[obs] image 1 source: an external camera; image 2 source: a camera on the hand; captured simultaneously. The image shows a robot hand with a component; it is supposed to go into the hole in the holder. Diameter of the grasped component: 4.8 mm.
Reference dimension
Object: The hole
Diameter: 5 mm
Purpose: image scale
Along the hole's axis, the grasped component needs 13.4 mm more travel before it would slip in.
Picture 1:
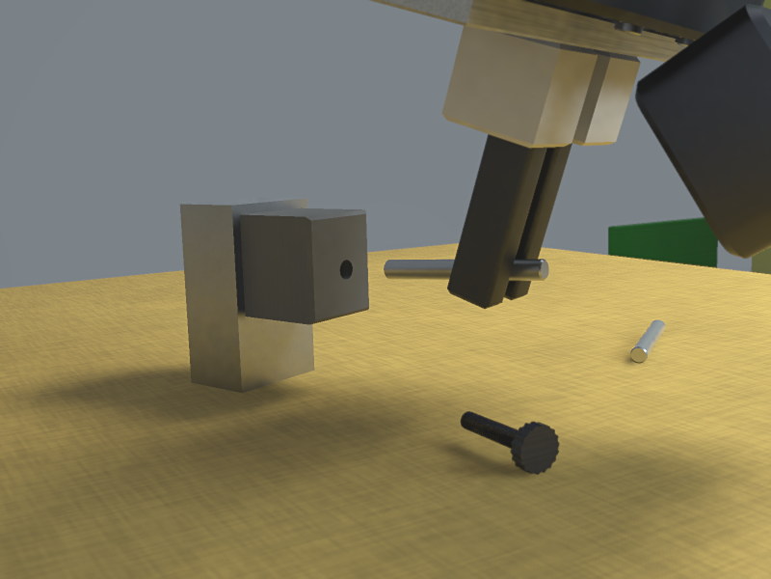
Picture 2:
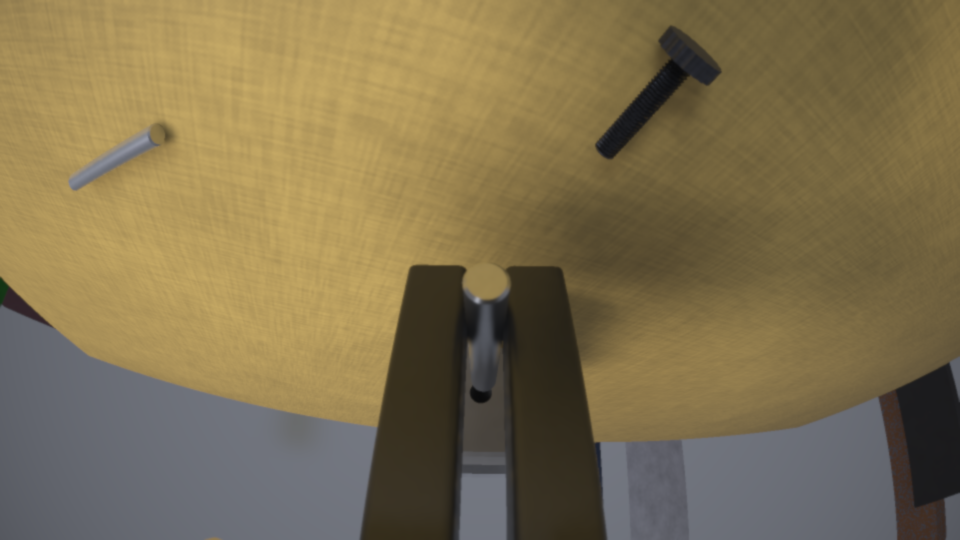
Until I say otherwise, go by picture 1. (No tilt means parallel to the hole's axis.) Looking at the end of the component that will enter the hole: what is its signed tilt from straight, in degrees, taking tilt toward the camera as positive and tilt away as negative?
1.8°

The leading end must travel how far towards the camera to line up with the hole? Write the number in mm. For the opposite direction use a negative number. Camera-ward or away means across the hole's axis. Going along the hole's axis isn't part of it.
0

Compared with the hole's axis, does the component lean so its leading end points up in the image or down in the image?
Down

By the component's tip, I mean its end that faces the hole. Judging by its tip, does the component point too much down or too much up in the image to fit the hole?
down
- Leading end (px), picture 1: (388, 269)
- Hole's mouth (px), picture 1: (346, 269)
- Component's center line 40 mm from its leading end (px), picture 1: (539, 269)
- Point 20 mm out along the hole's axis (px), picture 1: (410, 274)
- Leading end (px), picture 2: (483, 379)
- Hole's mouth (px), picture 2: (480, 392)
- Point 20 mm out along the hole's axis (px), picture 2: (485, 364)
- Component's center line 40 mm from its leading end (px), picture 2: (486, 287)
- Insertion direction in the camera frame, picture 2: [-0.04, 0.52, 0.85]
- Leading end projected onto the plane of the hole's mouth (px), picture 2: (480, 396)
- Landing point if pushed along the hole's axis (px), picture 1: (346, 266)

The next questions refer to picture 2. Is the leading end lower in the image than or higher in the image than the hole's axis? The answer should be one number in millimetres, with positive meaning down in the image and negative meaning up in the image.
1

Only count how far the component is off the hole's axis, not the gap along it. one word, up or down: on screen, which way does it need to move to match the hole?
up
